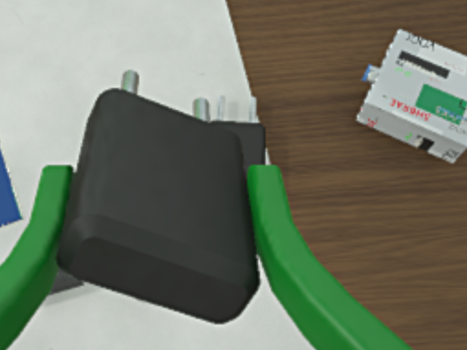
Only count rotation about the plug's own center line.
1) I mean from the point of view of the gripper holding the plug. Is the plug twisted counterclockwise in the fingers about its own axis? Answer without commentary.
no
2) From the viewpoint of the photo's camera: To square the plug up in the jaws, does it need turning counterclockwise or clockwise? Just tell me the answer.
counterclockwise
